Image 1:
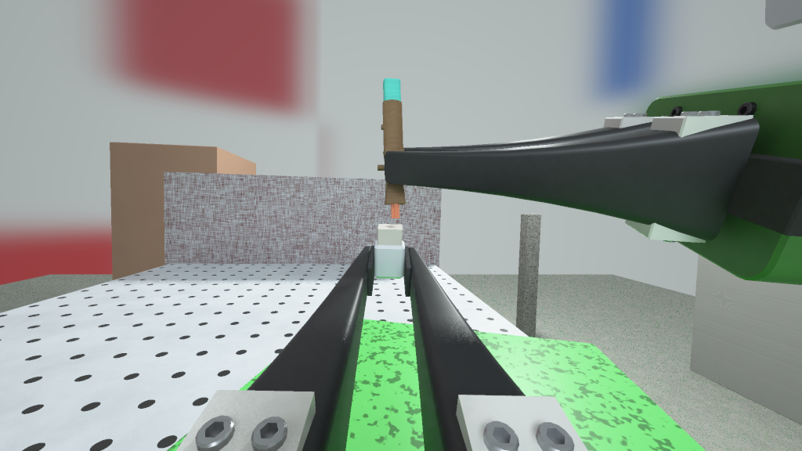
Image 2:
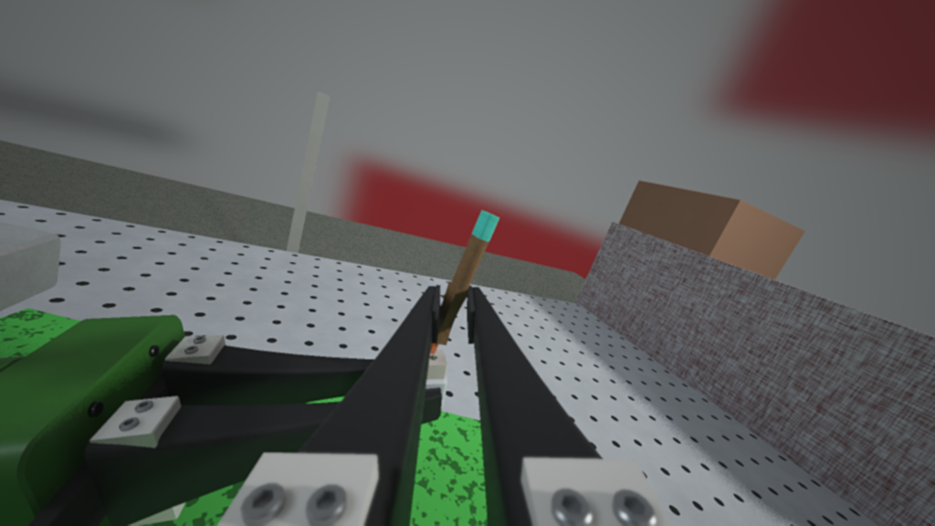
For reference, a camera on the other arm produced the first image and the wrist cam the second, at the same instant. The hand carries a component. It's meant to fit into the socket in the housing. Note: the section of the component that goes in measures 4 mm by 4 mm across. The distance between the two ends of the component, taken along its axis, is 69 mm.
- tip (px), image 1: (395, 218)
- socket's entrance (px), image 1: (390, 226)
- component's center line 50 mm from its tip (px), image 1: (392, 119)
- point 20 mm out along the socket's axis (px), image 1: (391, 187)
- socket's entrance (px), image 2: (432, 357)
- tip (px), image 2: (430, 351)
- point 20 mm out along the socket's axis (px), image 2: (439, 320)
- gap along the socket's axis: 4.8 mm
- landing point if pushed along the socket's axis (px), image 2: (429, 360)
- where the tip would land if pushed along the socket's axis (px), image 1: (395, 227)

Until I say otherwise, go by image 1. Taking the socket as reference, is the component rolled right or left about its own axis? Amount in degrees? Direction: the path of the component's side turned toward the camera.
Can't tell exactly from this view: somewhere between 13 degrees left and 18 degrees right. A closer look or another angle would help.

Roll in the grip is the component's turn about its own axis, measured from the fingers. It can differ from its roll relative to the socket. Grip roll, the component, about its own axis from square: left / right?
right

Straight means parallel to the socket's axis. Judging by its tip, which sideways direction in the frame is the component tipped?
Right

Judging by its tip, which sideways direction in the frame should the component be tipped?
Left

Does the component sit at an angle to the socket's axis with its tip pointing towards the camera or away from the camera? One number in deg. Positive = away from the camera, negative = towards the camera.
-14

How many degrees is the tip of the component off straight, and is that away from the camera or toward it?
14°, toward the camera

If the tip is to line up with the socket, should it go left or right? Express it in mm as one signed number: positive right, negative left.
-2.5

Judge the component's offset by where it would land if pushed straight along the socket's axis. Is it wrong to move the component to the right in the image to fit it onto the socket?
Yes

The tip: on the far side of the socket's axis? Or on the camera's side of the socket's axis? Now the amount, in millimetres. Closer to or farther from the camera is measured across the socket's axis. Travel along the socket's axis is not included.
camera's side, 2.1 mm
